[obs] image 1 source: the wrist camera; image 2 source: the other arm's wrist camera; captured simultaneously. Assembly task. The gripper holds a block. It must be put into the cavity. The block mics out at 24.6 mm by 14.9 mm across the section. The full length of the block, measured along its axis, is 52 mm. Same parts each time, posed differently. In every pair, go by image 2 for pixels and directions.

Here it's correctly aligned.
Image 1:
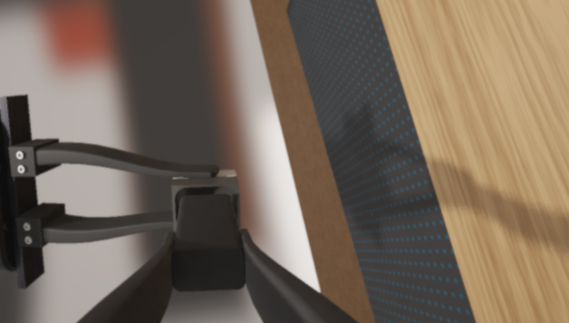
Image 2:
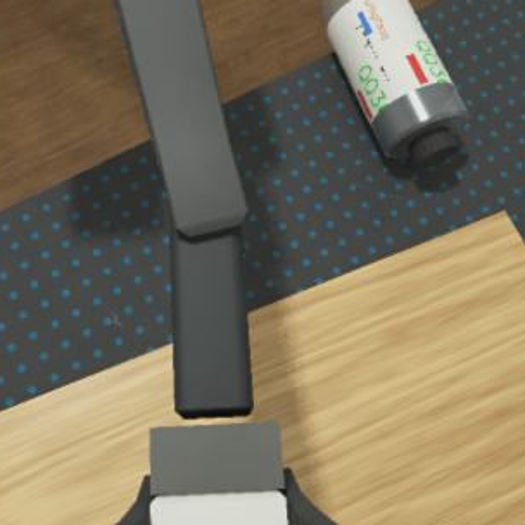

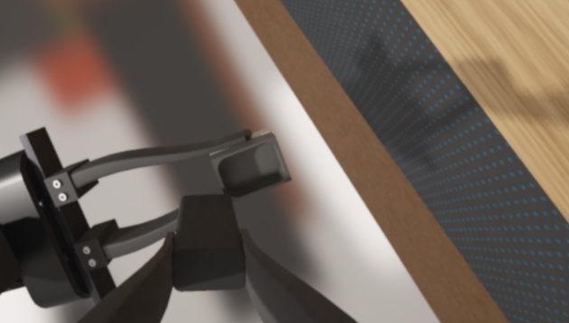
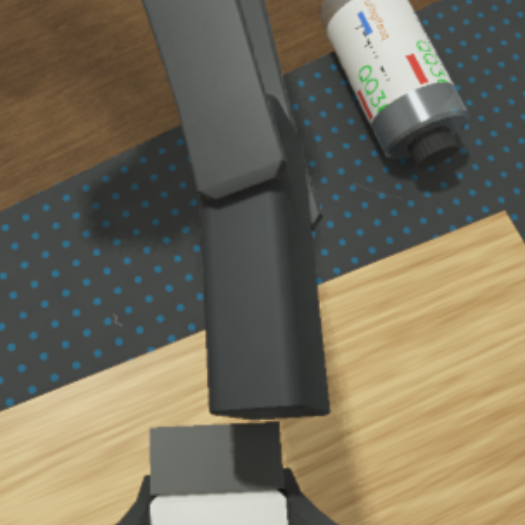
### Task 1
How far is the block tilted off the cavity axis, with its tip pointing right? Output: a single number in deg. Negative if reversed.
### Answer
0
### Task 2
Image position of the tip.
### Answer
(273, 415)
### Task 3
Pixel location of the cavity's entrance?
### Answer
(215, 428)
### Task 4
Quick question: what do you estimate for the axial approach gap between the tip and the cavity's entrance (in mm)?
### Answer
0.5

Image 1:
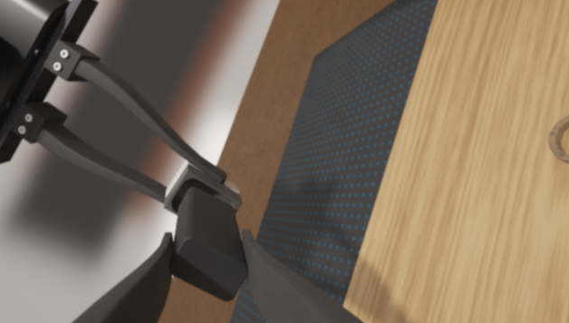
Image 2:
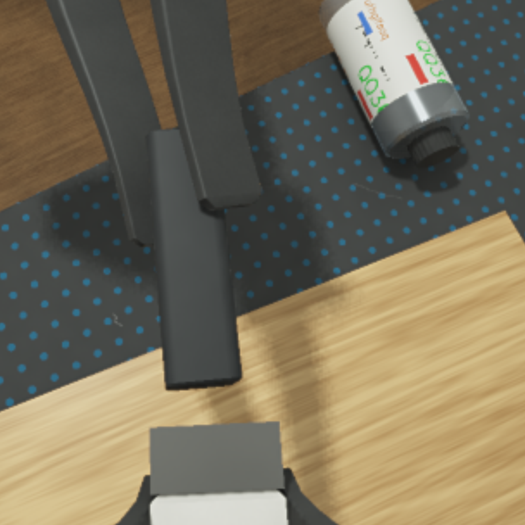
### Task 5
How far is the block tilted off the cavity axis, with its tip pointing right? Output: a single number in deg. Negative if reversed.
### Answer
3
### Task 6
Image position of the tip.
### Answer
(201, 386)
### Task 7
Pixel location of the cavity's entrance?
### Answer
(215, 428)
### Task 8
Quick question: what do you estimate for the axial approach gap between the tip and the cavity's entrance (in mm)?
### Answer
8.3

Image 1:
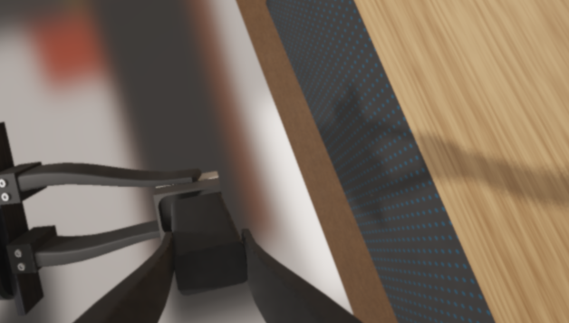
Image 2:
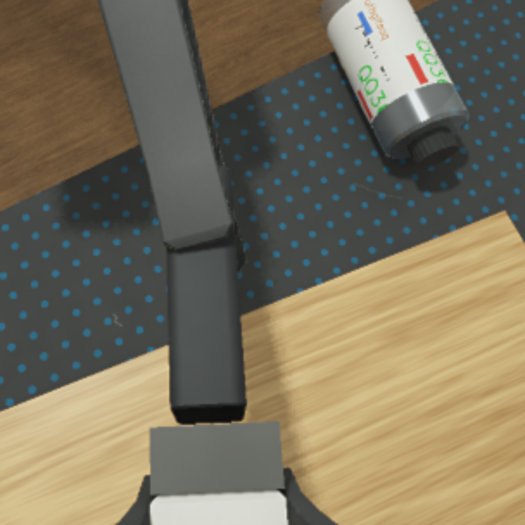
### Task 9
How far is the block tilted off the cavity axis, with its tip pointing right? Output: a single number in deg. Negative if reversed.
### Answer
0
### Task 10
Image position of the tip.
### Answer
(209, 415)
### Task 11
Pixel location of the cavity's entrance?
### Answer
(215, 428)
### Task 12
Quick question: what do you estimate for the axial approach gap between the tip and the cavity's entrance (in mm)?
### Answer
2.7

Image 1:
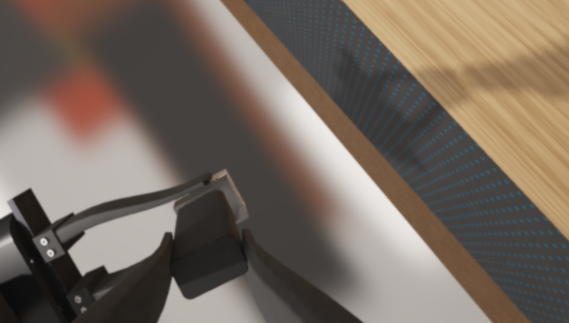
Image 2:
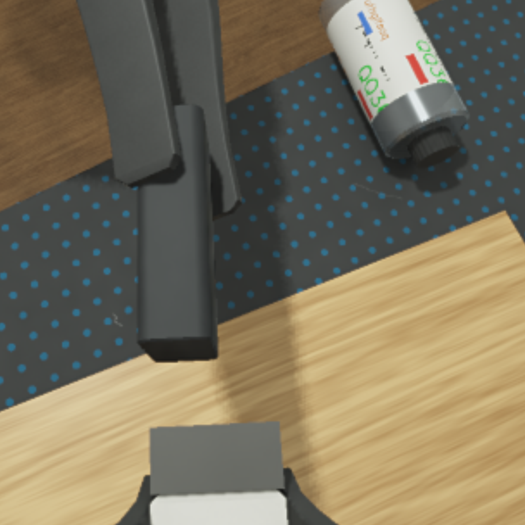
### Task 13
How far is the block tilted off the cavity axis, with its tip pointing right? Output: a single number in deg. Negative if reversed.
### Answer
0
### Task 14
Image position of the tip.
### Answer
(180, 352)
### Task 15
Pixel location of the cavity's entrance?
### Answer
(215, 428)
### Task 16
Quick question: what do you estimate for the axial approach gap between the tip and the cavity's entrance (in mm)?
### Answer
15.5

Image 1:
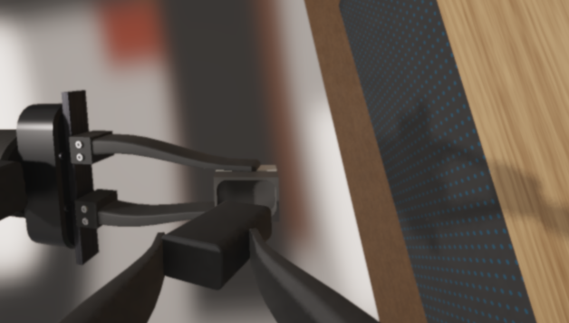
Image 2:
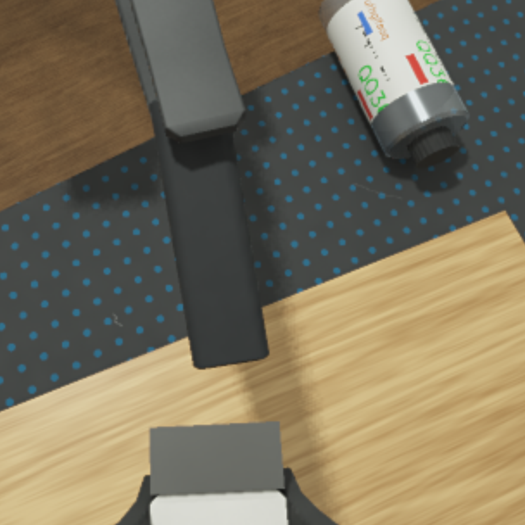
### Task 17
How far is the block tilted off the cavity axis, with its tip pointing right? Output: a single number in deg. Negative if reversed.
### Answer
6
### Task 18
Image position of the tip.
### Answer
(229, 351)
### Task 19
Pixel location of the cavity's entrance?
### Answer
(215, 428)
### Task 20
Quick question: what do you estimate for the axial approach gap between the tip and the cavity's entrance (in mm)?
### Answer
15.1
